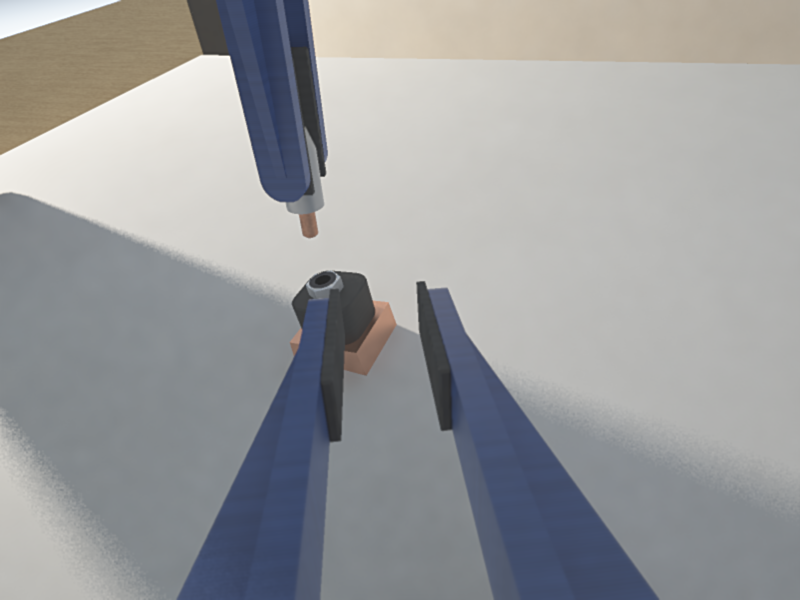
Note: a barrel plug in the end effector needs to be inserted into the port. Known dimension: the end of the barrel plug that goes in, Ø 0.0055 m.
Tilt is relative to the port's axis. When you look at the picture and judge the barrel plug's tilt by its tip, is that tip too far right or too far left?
The tip is too far left.
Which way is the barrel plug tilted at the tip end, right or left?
Left
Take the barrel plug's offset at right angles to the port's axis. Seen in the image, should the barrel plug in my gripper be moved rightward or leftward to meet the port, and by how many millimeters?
Leftward, 1.2 mm
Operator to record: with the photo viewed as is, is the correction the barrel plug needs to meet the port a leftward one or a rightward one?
Leftward
